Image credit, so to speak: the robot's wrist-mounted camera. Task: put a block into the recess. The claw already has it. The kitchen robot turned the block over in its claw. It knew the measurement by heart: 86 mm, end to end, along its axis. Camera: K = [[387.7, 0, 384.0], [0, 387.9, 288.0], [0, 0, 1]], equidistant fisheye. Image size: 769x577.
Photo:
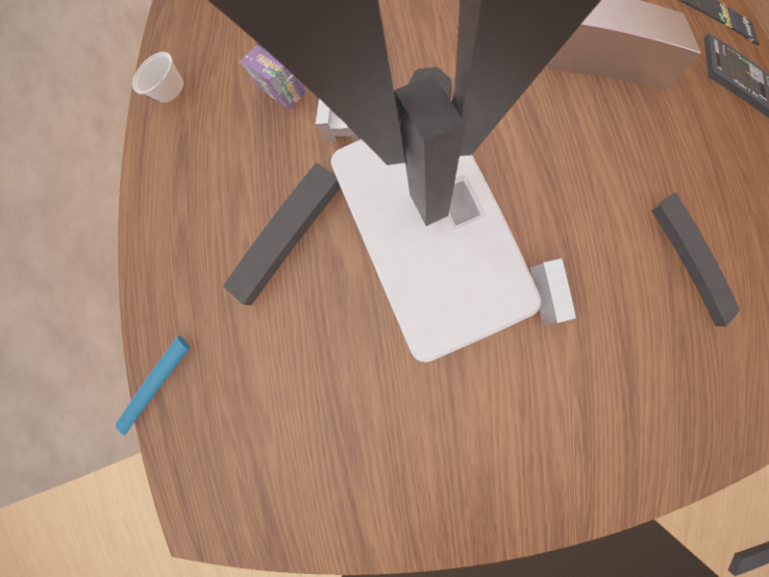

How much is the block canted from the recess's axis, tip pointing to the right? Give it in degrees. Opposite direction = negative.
0

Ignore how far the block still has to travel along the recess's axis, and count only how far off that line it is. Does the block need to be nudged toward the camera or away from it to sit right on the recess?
Away from it

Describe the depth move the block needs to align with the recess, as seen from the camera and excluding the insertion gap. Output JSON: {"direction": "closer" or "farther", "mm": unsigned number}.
{"direction": "farther", "mm": 4.2}

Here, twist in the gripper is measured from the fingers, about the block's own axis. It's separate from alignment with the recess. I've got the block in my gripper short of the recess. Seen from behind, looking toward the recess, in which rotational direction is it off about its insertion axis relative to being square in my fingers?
Counter-clockwise

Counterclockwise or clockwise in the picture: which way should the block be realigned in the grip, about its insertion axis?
clockwise

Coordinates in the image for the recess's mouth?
(460, 201)

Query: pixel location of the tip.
(428, 205)

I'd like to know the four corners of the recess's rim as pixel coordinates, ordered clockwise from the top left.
(438, 189), (463, 178), (481, 213), (455, 224)

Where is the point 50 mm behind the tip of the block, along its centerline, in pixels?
(429, 161)

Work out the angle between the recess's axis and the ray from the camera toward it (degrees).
18°

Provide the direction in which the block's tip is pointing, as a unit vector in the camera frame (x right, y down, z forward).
[0.11, 0.08, 0.99]

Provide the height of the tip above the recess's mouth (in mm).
0.2 mm

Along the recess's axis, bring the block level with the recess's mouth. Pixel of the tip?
(428, 205)
